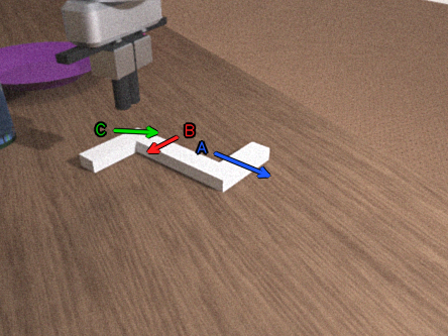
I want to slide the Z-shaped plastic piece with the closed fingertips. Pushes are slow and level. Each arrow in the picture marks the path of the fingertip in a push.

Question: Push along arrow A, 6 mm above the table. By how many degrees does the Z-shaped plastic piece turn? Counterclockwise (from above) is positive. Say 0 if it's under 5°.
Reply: -10

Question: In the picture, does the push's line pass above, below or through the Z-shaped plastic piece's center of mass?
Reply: Above it

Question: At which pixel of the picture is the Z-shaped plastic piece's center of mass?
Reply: [176, 156]

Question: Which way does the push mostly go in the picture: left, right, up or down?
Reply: right
